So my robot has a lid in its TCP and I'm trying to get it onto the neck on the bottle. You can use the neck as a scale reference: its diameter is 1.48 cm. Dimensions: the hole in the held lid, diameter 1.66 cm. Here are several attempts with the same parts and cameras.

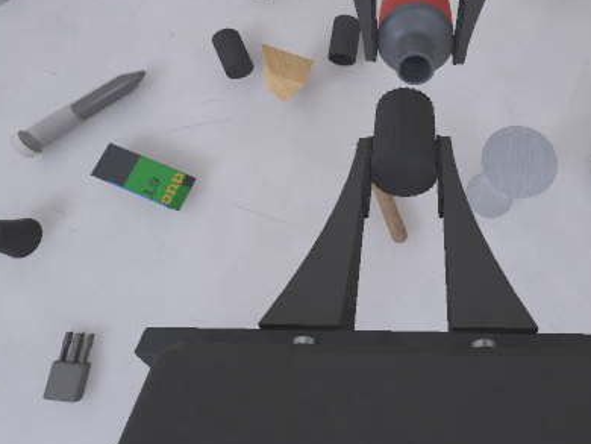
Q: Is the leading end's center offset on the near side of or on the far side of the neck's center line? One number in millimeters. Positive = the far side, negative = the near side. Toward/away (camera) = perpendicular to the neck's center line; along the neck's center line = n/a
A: 4.5
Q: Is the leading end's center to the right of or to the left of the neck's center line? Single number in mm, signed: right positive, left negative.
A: -3.6
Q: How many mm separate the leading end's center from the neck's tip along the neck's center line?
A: 19.6 mm

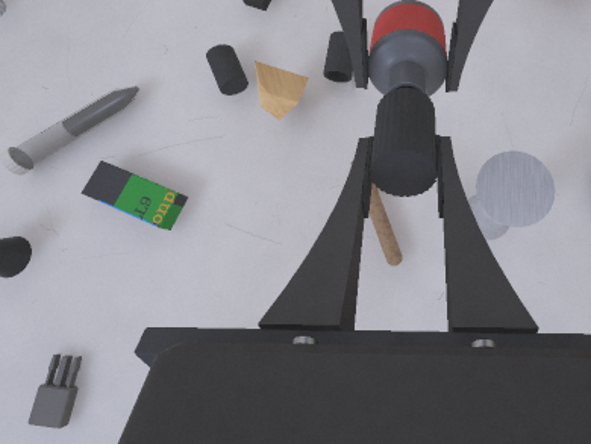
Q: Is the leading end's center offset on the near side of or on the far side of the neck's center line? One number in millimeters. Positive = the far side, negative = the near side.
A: 0.0
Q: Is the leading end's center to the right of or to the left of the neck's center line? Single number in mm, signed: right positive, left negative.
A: 0.0
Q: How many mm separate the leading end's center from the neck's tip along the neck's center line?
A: 7.4 mm

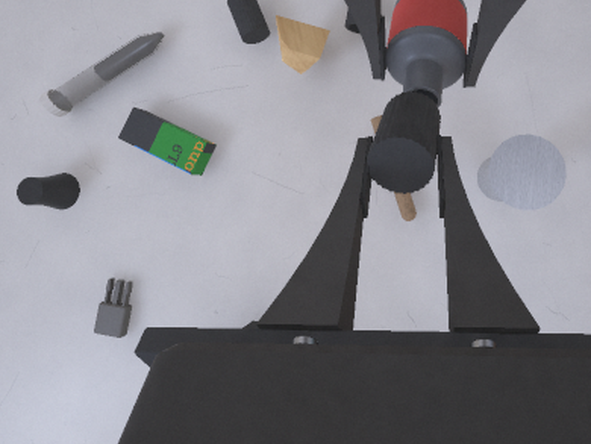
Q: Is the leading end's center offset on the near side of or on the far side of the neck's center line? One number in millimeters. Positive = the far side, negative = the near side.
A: -0.2
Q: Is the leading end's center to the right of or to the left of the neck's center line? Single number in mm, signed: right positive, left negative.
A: -2.8
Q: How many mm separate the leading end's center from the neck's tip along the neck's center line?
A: 8.5 mm

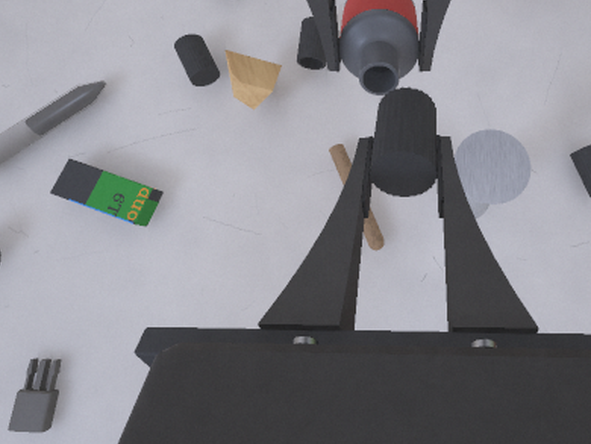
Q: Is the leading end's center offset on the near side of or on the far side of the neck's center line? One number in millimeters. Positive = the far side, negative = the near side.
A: 5.5
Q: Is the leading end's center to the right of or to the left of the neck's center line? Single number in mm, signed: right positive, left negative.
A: 9.7
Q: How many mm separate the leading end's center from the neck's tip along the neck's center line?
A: 11.7 mm

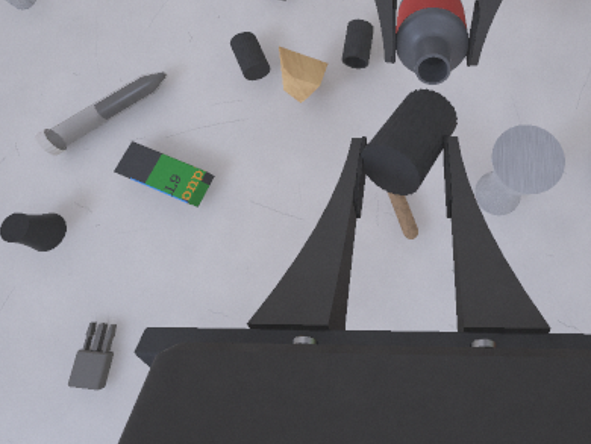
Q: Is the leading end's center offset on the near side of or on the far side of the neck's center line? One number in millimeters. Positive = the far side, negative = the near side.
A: -1.7
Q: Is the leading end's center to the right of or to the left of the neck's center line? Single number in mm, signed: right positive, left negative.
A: -1.7
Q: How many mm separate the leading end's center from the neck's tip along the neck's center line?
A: 30.6 mm

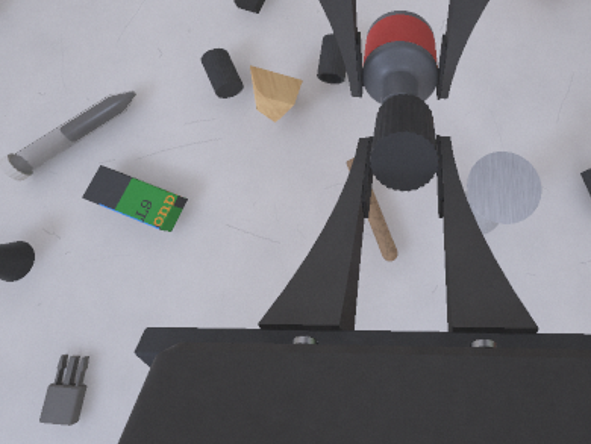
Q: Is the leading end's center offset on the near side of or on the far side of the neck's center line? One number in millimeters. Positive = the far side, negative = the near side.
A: -4.2
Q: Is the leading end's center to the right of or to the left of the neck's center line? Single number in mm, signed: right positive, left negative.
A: 1.8
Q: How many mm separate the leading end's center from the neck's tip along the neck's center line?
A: 12.4 mm

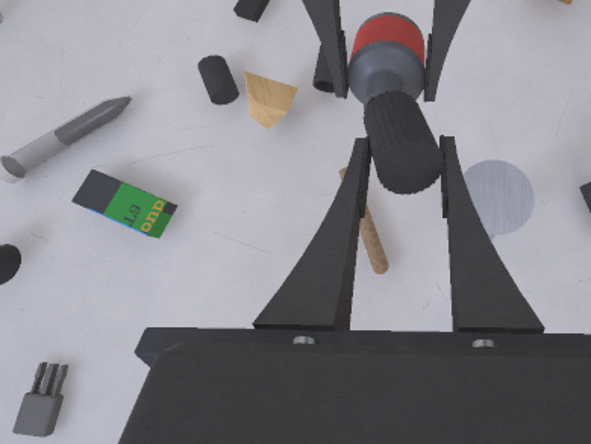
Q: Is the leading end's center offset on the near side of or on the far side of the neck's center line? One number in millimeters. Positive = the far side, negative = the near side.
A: -3.2
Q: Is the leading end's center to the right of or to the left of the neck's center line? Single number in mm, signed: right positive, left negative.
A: 3.5
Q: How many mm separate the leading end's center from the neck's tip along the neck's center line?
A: 8.3 mm

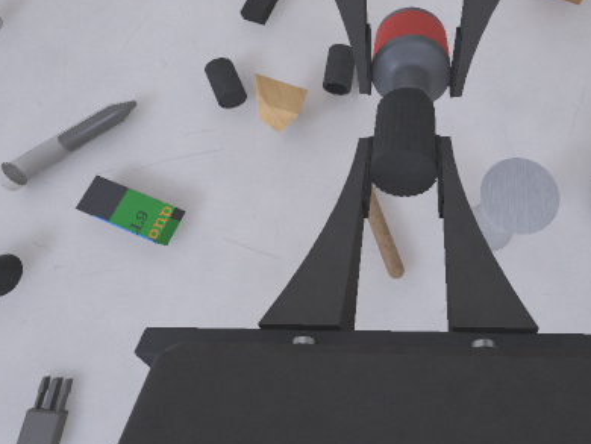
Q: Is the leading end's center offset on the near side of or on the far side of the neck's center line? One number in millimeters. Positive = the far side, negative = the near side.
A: -0.4
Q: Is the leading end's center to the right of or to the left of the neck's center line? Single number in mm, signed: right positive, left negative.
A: -2.0
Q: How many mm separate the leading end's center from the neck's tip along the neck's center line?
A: 5.8 mm
